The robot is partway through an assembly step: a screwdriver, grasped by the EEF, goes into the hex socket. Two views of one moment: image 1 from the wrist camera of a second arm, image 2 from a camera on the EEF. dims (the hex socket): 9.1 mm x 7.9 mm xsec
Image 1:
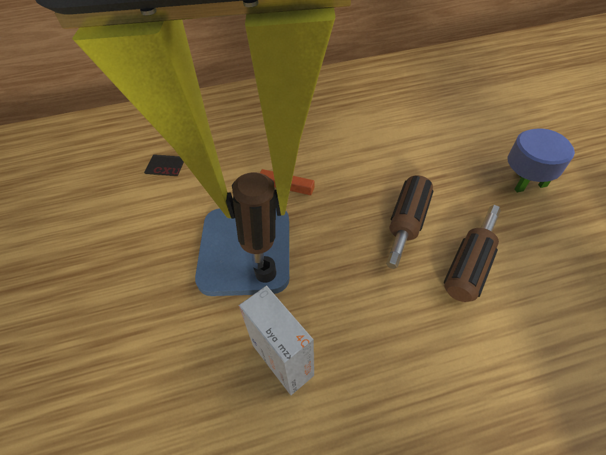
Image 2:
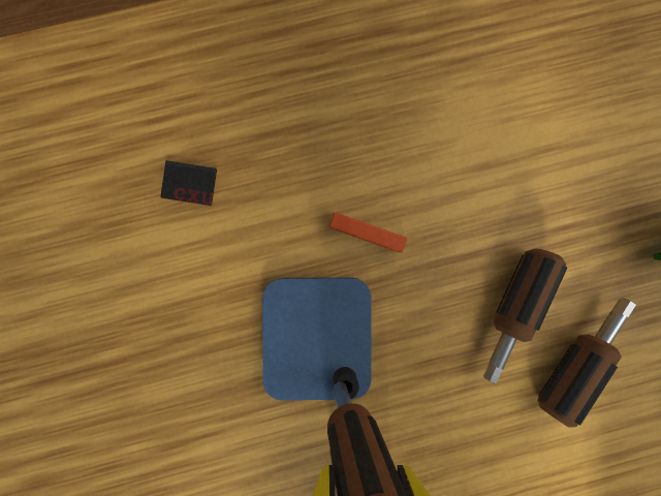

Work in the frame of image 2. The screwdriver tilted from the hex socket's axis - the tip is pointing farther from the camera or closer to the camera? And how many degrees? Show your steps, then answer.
If it were straight, the screwdriver would be seen about 26° from end-on
It's seen about 31° from end-on
Its back end leans 31 - 26 = 5° farther from the camera, so its tip points closer to the camera
=> closer, 5°
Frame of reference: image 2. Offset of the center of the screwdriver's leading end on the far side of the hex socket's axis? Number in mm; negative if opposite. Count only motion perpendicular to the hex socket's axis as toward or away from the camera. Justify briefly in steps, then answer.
Image 2: tip at (339, 387), hex socket at (346, 387)
Image 1: tip at (258, 264), hex socket at (264, 265)
Let g be the gap along the axis, d the offset away from image 2's camera, and s the offset to the right in image 2
s ≈ -4.1 mm
In image 2 it looks -0.6 mm out along the axis: 0.45 g + 0.89 d + 0.02 s = -0.6
In image 1 it looks 1.2 mm out along the axis: 0.54 g - 0.84 d - 0.05 s = 1.2
Solving: g = 0.5 mm, d = -0.8 mm
=> -0.8
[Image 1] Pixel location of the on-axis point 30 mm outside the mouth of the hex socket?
(259, 240)
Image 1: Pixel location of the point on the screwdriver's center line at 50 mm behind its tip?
(255, 224)
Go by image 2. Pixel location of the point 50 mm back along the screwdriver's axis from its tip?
(357, 450)
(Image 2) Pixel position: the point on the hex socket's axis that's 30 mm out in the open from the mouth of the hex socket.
(351, 416)
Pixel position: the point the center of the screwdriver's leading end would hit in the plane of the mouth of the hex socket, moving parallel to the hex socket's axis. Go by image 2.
(339, 387)
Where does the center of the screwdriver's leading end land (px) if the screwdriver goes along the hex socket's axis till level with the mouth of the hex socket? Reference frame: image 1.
(258, 265)
